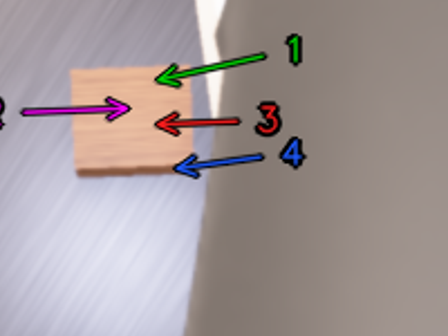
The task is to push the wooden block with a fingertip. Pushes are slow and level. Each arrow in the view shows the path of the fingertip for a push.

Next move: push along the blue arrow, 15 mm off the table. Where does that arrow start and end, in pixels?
From (260, 157) to (177, 168)

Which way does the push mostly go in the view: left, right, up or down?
left

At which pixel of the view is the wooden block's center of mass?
(131, 123)

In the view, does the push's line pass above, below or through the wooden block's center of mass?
Below it

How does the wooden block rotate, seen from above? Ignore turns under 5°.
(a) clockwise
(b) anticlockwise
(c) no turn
a
